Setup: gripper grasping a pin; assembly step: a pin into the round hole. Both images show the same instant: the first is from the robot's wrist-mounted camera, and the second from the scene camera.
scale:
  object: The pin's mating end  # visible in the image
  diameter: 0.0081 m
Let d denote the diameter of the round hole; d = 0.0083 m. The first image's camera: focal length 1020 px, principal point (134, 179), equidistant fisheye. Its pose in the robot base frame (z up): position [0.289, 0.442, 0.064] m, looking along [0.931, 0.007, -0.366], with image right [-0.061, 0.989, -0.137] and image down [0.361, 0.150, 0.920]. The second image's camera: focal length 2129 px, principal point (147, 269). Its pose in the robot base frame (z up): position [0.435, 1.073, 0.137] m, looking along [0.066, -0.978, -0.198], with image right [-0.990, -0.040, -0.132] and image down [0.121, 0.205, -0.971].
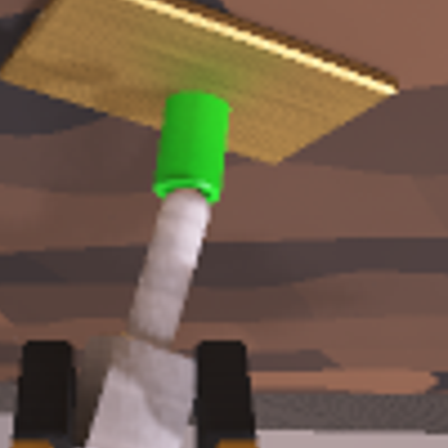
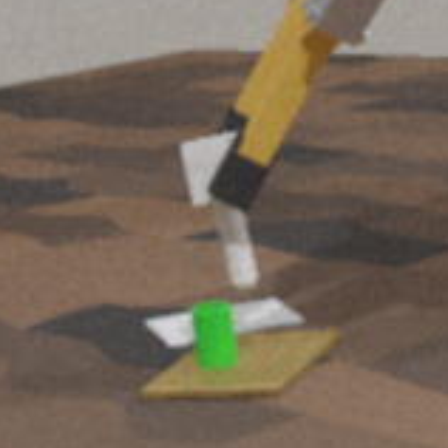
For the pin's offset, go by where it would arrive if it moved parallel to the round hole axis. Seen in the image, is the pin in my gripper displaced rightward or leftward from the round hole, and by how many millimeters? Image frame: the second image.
Rightward, 11.2 mm
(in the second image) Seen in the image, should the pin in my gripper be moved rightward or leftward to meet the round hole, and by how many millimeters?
Leftward, 11.2 mm
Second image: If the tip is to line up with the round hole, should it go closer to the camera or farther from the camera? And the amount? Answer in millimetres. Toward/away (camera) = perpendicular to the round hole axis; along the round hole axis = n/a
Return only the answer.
farther, 0.3 mm
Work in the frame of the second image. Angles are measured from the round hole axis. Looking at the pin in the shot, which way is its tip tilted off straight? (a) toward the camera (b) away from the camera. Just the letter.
a
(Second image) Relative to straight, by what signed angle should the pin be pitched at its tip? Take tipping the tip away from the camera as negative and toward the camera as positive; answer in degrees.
-8°
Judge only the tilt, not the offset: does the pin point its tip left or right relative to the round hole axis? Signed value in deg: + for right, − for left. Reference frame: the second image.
5
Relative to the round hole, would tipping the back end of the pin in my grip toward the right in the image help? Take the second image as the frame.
Yes
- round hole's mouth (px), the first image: (186, 193)
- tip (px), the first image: (191, 189)
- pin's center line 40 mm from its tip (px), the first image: (124, 419)
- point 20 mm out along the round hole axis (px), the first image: (172, 300)
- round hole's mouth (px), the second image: (210, 306)
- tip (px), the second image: (246, 291)
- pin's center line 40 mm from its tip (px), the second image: (217, 159)
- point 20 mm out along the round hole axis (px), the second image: (201, 241)
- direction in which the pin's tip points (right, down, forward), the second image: [0.22, 0.97, 0.05]
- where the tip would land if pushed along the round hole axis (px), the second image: (247, 302)
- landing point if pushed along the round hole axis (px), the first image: (193, 170)
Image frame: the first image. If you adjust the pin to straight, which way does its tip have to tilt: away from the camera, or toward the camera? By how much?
Away from the camera, 5 degrees
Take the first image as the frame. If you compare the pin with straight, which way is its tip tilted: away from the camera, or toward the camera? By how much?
Toward the camera, 5 degrees
